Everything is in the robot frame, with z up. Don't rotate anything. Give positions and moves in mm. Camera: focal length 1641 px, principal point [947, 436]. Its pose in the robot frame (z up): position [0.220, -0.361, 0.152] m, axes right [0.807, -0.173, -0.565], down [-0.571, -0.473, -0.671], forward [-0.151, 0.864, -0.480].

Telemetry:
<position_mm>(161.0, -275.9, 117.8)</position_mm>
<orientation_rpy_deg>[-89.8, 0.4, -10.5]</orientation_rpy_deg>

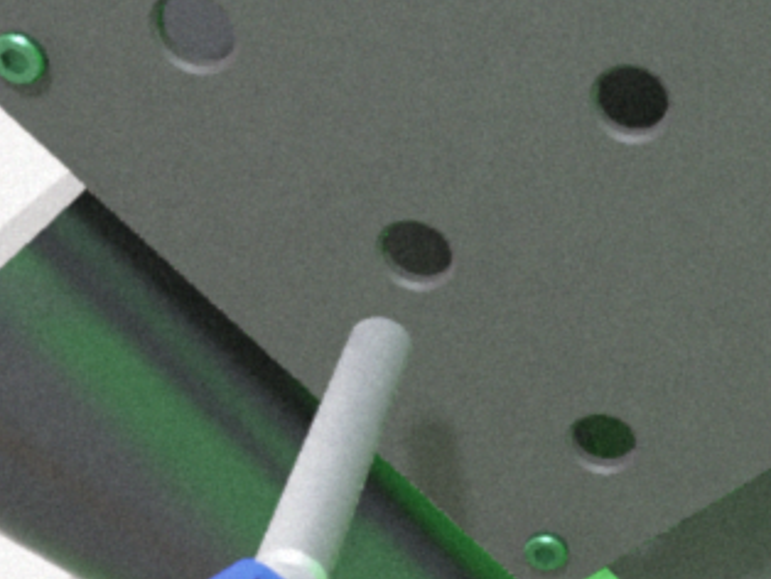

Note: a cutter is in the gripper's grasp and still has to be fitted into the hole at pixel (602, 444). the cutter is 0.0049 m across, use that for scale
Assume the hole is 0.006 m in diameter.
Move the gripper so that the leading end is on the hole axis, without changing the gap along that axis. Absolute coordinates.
(162.2, -276.1, 94.6)
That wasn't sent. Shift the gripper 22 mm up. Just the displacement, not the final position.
(0.0, 0.0, 22.0)
